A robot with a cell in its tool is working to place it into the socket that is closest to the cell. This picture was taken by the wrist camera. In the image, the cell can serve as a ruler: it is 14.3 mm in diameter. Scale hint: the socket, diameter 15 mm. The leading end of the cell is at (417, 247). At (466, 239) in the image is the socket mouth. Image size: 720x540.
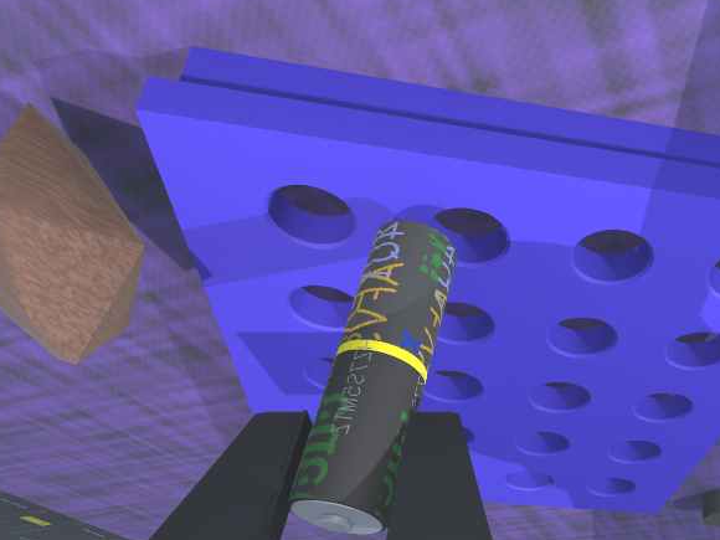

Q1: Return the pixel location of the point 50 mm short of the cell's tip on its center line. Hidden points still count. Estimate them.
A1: (336, 518)
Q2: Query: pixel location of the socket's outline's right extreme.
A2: (506, 245)
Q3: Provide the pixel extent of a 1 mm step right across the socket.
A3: 5.5
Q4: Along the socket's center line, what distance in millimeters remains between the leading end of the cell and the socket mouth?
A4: 7.3 mm
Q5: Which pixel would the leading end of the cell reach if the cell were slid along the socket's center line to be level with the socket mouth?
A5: (421, 215)
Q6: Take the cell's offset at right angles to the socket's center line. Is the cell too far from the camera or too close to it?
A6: Too close to the camera, by 4.4 mm.
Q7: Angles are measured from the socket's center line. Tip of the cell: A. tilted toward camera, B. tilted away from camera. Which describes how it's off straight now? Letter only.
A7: A
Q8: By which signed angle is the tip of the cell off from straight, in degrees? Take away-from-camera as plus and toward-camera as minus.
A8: -2°
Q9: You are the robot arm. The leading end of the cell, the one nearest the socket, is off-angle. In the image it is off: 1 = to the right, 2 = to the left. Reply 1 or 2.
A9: 1
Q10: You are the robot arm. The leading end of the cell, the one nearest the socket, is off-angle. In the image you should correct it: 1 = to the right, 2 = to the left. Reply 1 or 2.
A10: 2
